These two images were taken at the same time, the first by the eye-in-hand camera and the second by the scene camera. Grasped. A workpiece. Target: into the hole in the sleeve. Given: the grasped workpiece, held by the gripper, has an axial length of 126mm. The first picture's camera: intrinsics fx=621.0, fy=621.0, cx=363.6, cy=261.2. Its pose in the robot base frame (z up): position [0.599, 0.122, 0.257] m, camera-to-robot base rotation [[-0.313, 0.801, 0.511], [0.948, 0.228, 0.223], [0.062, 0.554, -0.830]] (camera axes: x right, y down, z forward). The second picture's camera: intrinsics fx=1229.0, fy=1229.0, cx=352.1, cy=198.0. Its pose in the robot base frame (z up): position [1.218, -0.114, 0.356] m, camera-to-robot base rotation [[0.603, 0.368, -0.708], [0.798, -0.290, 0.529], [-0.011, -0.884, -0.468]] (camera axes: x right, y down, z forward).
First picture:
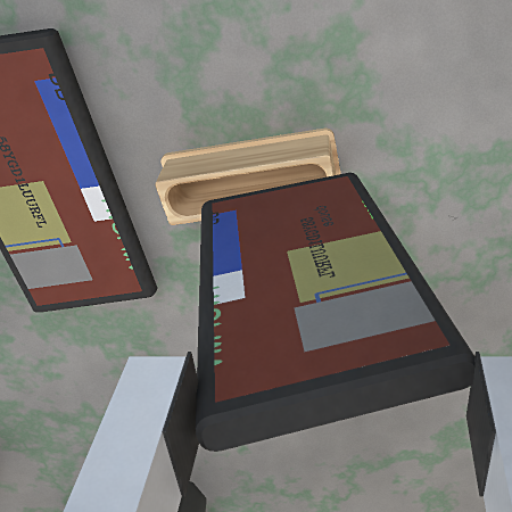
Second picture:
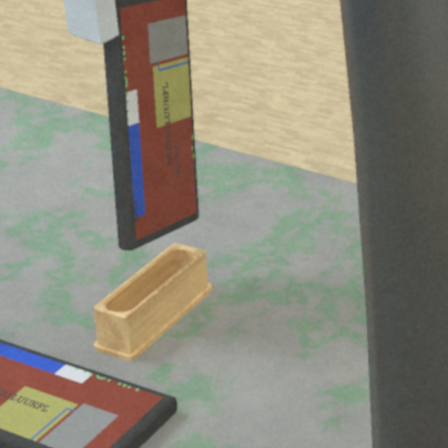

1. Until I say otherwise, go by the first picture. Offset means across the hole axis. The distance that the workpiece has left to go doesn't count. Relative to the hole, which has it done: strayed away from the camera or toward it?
toward

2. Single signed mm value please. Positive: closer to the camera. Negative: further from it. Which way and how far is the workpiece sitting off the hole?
9.2

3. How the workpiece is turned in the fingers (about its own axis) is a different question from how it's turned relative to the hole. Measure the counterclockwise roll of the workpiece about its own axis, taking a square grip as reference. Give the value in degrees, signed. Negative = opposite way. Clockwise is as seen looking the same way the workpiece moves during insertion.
7

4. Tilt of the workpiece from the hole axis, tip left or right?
left

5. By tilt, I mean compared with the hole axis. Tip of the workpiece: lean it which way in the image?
Right

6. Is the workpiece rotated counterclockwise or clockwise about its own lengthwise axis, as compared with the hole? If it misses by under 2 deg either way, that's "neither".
neither

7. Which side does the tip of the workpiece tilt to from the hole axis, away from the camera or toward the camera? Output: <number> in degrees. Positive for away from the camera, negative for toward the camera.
9

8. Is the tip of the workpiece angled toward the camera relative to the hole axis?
no

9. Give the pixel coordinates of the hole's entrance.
(247, 191)

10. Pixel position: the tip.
(282, 197)

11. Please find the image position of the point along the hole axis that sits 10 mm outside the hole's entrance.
(245, 203)

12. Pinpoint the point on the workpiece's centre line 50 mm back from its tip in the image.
(298, 252)

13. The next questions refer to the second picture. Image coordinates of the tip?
(160, 233)

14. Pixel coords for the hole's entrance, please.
(151, 278)

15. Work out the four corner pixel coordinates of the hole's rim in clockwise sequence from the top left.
(100, 306), (175, 245), (199, 251), (125, 313)

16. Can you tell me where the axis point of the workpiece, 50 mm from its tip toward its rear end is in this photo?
(154, 140)

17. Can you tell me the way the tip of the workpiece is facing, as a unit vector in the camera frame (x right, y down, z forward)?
[0.02, 0.96, 0.29]

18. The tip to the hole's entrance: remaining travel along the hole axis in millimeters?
17.1 mm

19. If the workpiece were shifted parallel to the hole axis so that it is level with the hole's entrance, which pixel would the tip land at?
(163, 261)

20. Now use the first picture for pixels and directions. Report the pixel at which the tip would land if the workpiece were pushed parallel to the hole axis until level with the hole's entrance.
(284, 177)

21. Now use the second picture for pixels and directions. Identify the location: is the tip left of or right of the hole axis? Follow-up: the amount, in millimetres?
right, 6.8 mm
